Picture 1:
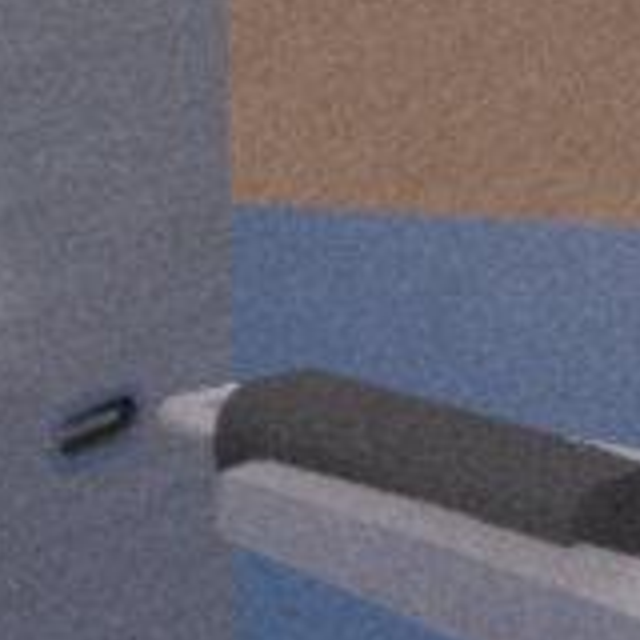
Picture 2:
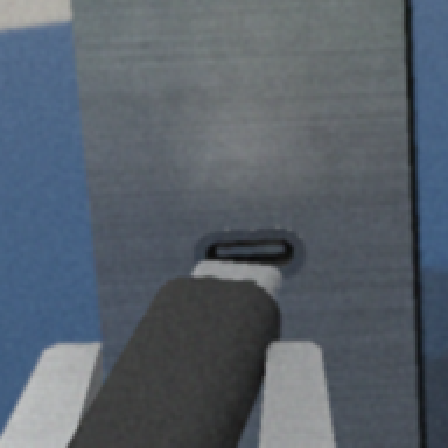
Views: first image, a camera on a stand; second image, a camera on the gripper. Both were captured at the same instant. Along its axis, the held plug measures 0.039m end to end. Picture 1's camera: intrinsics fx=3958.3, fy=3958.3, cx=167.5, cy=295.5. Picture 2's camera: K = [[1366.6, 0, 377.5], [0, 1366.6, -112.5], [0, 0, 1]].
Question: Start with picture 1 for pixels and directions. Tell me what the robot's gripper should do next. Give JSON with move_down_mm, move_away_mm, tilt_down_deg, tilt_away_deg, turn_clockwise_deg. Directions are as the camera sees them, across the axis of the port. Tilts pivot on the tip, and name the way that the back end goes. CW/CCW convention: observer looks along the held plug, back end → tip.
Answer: {"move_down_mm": 2.6, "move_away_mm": 1.2, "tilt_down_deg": -4, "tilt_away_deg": 10, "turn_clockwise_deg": -3}
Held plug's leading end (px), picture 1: (199, 407)
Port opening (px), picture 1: (98, 426)
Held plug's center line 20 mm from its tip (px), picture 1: (409, 468)
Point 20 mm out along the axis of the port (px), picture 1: (332, 471)
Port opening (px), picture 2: (249, 254)
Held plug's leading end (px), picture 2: (239, 274)
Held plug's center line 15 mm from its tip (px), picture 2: (193, 367)
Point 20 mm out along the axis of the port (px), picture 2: (234, 368)
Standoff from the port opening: 0.91 cm
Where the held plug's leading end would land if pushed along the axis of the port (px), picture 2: (245, 228)
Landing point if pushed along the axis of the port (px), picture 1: (95, 387)
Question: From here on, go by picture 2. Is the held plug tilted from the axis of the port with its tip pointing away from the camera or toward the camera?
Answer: Toward
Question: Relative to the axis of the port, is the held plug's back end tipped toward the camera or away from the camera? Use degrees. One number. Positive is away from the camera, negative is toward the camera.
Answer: +2
